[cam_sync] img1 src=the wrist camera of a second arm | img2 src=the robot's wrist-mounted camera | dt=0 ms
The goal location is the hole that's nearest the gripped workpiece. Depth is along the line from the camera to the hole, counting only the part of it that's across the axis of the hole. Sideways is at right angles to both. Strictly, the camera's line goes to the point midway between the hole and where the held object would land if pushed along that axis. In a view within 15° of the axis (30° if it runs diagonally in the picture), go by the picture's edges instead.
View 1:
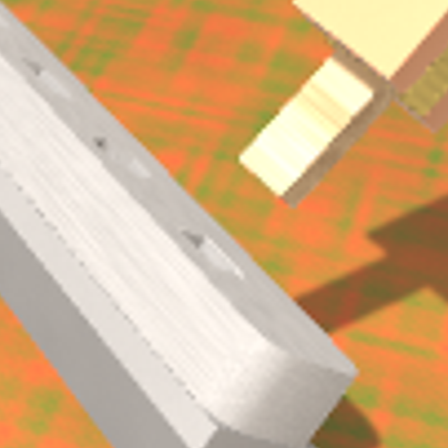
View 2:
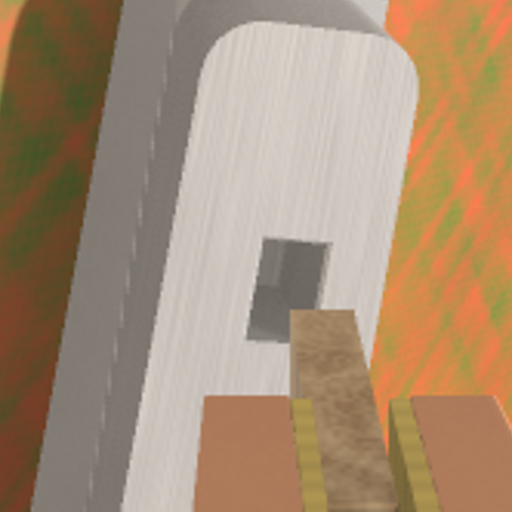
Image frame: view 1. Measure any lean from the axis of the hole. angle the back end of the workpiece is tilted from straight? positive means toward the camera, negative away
-9°

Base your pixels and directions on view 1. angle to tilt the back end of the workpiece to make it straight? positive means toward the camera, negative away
+9°

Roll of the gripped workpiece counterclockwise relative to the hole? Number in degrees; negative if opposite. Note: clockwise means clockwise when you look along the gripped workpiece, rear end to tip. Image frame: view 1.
+10

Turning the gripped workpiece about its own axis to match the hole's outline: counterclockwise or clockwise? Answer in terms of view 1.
clockwise

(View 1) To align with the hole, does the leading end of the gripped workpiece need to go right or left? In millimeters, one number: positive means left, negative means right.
+1.0

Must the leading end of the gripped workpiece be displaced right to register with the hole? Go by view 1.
no

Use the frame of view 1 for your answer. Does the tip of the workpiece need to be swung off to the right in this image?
Yes.
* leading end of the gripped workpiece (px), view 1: (265, 184)
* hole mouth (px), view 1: (211, 251)
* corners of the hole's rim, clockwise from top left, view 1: (178, 226), (206, 237), (244, 276), (215, 266)
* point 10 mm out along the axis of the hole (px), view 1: (245, 202)
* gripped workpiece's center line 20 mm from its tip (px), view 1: (348, 93)
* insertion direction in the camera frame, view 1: [-0.54, 0.82, 0.18]
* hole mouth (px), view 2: (287, 294)
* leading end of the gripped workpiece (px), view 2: (321, 358)
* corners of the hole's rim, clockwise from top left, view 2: (264, 240), (328, 246), (309, 347), (245, 342)
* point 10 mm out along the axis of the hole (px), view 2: (312, 342)
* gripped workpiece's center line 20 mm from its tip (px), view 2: (343, 481)
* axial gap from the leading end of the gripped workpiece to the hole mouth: 14.5 mm
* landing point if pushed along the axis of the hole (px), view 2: (283, 286)
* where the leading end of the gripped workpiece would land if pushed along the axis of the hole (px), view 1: (215, 254)

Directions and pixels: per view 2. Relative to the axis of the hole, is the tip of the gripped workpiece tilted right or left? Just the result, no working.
right

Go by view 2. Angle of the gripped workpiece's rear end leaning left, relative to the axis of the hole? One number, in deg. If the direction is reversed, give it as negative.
+10
